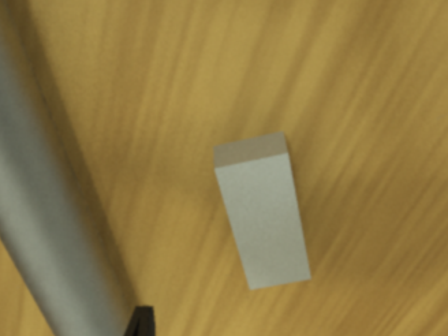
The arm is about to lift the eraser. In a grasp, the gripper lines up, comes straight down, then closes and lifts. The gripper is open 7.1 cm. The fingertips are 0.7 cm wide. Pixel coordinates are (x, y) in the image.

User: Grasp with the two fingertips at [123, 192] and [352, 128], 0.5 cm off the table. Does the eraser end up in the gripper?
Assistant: Yes
